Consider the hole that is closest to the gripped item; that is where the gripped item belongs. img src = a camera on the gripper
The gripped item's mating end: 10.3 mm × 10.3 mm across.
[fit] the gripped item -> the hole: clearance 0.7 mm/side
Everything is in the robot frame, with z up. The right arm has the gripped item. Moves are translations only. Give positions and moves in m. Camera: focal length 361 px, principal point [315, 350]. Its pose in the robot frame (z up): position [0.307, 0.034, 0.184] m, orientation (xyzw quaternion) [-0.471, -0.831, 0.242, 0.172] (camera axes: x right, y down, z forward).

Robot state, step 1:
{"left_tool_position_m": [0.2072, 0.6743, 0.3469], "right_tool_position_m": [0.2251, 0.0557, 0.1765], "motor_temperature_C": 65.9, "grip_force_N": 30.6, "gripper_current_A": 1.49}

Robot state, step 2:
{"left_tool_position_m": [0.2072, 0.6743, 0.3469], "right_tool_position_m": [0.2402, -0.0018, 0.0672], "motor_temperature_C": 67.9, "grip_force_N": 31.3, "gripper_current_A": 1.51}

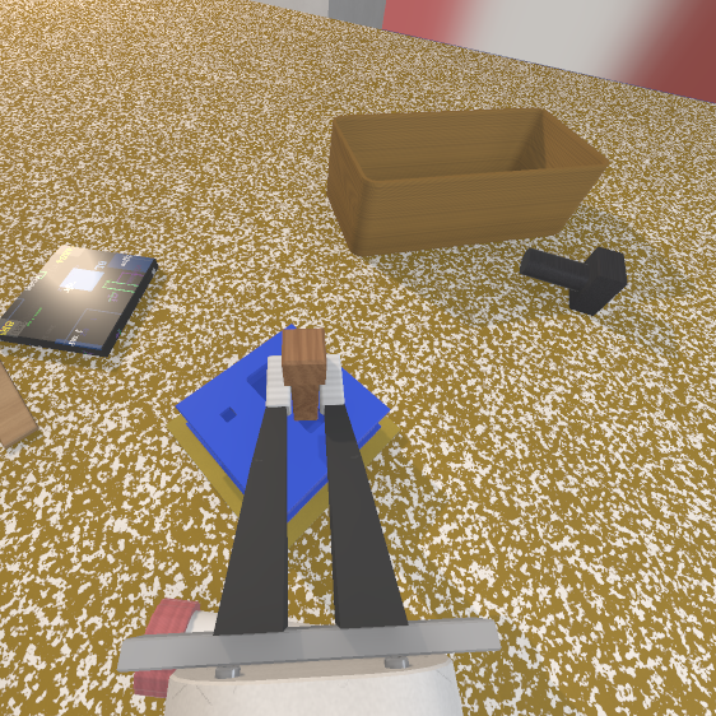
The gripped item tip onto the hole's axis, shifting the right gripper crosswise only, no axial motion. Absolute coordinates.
[0.2379, 0.0003, 0.0672]
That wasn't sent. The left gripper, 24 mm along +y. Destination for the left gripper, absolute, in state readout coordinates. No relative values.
[0.2072, 0.6983, 0.3469]
